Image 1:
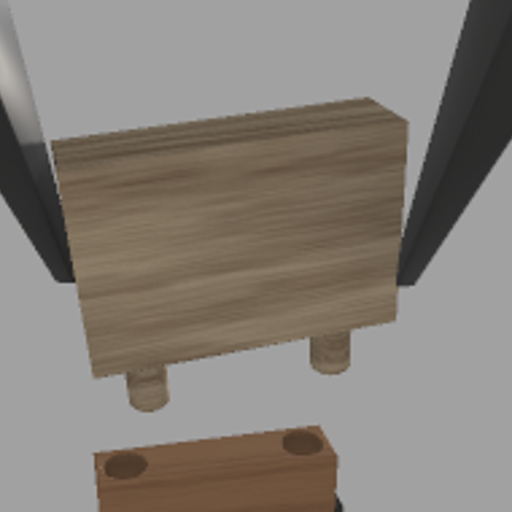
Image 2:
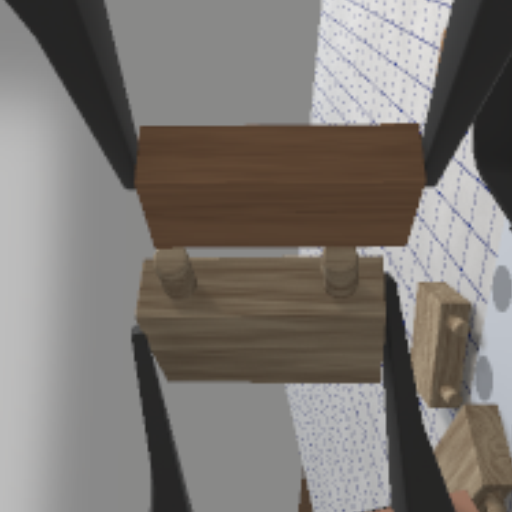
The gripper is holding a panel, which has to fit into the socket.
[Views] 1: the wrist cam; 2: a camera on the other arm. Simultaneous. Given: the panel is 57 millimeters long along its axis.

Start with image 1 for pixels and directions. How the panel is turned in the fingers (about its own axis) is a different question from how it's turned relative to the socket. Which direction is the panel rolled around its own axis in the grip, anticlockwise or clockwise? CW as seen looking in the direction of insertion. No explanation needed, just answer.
anticlockwise
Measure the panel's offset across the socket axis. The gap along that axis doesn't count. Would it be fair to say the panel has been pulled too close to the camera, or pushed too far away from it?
pushed
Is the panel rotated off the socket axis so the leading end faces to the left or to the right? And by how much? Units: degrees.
3 degrees right
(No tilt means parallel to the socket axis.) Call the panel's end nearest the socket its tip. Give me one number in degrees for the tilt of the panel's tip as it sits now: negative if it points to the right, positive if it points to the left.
-3°
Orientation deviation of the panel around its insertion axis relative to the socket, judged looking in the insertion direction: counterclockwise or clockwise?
counterclockwise
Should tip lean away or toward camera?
toward
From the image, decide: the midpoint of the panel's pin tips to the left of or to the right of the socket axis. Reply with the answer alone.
right
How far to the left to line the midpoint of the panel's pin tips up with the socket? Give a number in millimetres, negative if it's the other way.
6.1
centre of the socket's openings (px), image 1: (215, 453)
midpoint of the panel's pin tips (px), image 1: (242, 382)
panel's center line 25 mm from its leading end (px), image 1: (236, 284)
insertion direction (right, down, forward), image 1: [0.01, 0.90, 0.43]
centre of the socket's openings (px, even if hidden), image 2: (280, 222)
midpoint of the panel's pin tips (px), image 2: (253, 256)
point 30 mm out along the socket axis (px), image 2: (280, 280)
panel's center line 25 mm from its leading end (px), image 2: (263, 305)
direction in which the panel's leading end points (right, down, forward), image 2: [-0.10, -0.54, -0.84]
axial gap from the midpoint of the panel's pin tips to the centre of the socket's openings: 17.6 mm
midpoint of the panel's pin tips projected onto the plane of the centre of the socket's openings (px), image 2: (251, 220)
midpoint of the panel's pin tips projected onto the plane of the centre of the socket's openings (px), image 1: (241, 448)
